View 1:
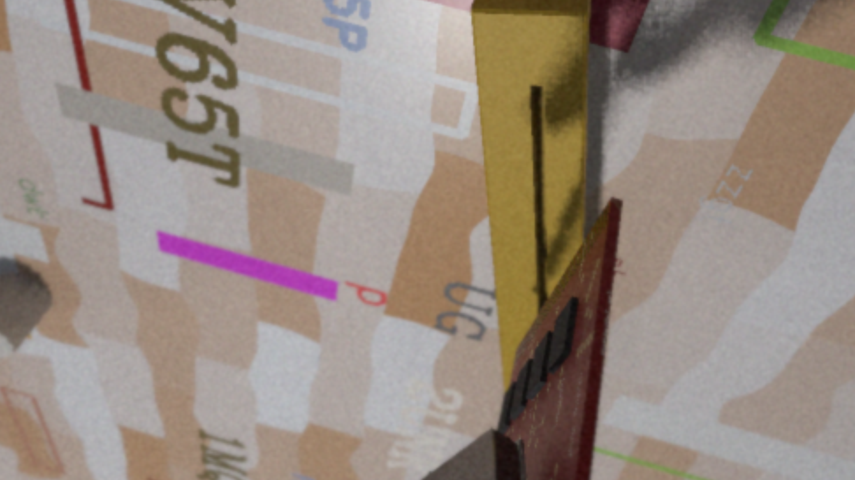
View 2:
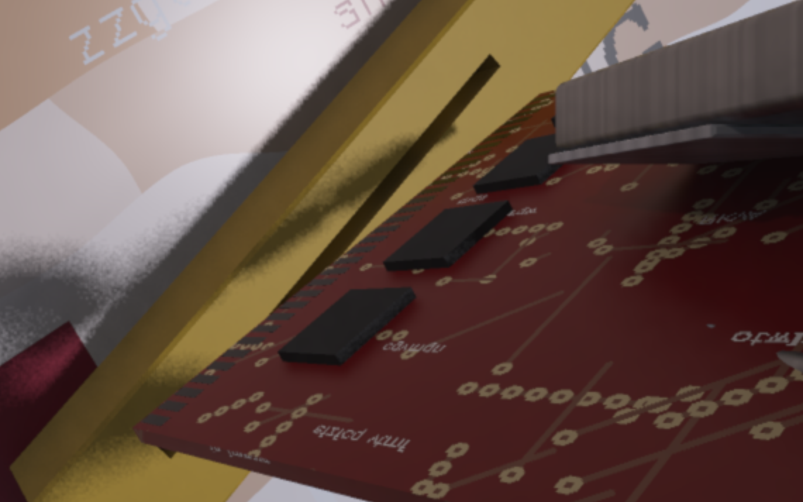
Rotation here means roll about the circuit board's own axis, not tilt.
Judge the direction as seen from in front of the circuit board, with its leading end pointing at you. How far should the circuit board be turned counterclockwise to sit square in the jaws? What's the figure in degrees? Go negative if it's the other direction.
31

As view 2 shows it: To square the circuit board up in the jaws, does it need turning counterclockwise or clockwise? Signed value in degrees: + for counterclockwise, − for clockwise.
-31

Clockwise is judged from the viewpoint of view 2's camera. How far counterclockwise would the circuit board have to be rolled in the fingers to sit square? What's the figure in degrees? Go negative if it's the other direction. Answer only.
-31
